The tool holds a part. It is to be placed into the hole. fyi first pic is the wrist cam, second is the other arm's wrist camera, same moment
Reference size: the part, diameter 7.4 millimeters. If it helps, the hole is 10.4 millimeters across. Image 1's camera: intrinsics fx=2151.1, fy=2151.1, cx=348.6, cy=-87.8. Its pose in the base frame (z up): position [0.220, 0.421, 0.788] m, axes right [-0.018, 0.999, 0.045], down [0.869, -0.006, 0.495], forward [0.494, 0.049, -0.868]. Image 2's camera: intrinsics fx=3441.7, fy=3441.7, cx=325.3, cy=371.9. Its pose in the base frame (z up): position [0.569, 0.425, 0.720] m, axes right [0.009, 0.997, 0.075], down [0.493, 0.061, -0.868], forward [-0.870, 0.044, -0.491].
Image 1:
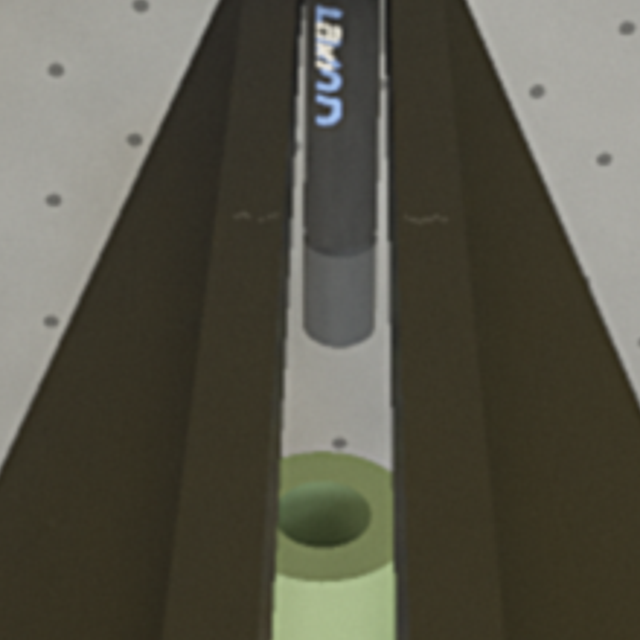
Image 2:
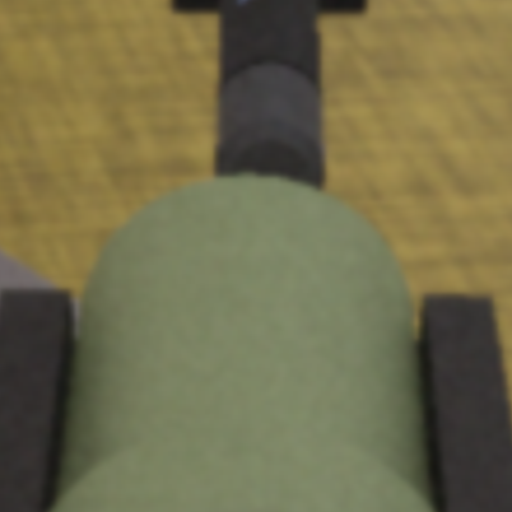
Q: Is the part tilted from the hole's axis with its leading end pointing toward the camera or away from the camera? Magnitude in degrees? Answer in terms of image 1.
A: toward, 0.4°

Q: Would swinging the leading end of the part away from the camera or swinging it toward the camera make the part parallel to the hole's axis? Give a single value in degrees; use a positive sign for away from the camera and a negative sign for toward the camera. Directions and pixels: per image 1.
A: +0.4

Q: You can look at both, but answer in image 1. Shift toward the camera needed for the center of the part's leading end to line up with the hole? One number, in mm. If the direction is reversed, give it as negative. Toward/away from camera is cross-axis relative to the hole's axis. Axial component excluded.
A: 0

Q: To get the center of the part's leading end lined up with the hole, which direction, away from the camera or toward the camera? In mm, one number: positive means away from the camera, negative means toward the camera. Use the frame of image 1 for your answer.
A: 0

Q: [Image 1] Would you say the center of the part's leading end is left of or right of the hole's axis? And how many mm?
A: right, 1 mm

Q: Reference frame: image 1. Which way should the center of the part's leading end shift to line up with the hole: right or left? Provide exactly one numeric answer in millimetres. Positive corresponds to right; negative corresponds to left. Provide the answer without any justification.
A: -1

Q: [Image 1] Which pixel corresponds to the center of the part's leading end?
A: [339, 332]

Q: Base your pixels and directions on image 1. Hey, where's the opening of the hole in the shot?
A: [323, 514]

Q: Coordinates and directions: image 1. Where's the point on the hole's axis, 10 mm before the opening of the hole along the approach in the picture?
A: [323, 440]

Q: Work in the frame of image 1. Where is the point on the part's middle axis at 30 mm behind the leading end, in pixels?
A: [342, 76]

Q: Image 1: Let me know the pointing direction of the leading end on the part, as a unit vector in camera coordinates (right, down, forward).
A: [-0.01, 0.90, 0.43]

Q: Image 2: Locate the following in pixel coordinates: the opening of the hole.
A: [246, 331]

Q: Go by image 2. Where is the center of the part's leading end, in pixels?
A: [270, 178]

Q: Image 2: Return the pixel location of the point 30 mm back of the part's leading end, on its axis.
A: [269, 24]

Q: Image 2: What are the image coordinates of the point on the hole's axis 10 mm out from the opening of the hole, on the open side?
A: [247, 262]

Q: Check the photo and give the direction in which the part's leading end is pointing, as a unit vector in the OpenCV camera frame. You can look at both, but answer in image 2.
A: [0.02, 0.43, -0.90]

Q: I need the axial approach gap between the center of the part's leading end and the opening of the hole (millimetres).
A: 24 mm

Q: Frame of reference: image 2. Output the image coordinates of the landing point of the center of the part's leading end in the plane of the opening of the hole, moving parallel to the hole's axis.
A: [270, 332]

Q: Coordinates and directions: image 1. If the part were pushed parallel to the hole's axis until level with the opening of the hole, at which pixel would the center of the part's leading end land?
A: [336, 514]

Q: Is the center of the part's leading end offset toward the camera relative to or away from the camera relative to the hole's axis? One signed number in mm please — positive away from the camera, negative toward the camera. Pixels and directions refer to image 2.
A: 0
